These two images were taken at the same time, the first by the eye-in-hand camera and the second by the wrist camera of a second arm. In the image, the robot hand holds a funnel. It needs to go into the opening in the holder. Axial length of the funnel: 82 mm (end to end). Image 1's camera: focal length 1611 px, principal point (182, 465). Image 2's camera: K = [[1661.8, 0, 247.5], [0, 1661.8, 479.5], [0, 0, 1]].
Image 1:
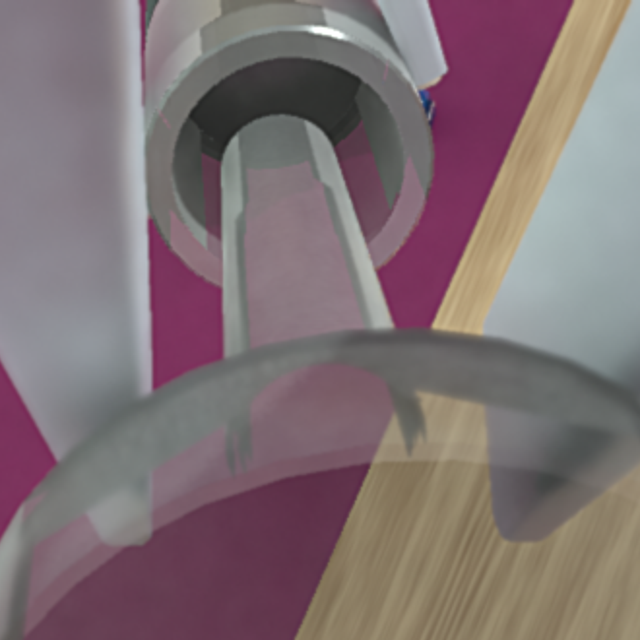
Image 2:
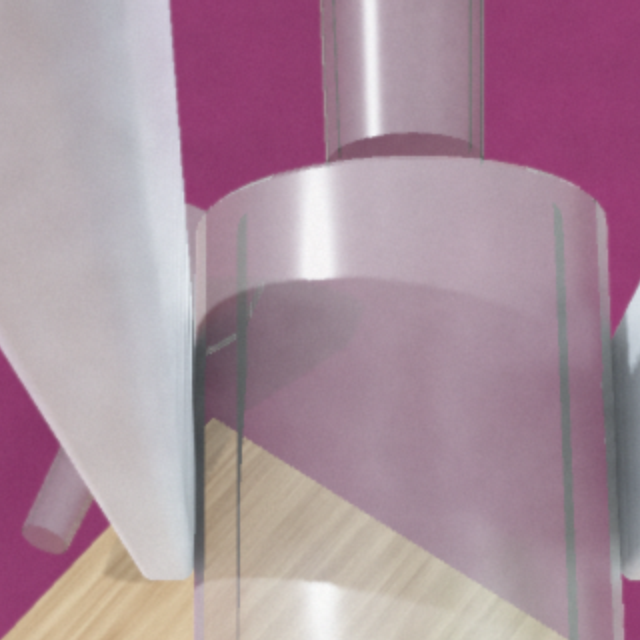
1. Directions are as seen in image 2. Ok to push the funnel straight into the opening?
Yes. It's lined up and straight, so slide it straight in.

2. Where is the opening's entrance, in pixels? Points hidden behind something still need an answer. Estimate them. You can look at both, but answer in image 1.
(288, 171)

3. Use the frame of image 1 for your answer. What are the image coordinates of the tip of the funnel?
(278, 170)

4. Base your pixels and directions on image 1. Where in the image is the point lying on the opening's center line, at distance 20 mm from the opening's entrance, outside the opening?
(304, 262)

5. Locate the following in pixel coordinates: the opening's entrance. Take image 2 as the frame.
(398, 230)

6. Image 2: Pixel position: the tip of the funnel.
(404, 163)

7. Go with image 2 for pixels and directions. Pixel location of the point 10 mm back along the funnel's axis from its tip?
(402, 21)

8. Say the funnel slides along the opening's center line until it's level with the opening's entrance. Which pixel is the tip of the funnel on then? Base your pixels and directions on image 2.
(405, 219)

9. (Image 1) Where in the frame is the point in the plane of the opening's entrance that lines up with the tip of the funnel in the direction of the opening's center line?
(276, 154)

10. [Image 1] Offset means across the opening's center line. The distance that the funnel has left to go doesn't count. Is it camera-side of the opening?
Yes.

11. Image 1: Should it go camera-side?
No.
